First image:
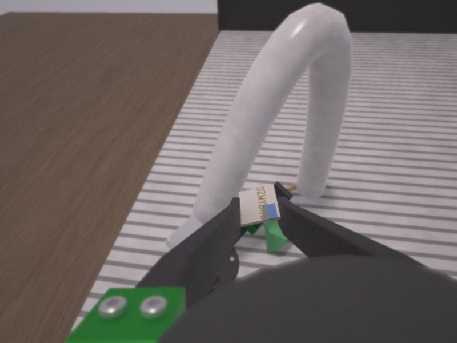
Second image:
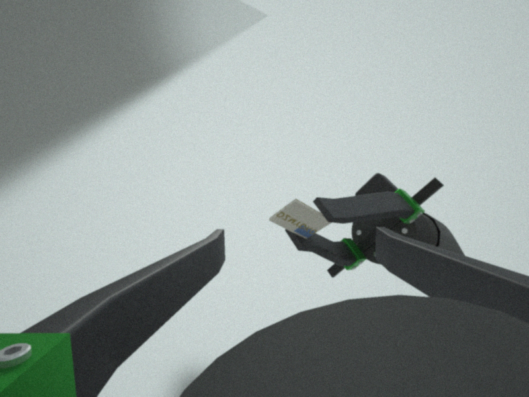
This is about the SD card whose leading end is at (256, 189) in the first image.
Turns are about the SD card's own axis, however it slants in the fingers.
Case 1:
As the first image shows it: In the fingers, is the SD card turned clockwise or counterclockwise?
counterclockwise
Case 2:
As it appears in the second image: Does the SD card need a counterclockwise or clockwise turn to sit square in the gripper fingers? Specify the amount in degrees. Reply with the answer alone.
14 deg counterclockwise
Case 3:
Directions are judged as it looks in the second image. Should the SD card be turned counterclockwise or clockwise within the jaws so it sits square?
counterclockwise
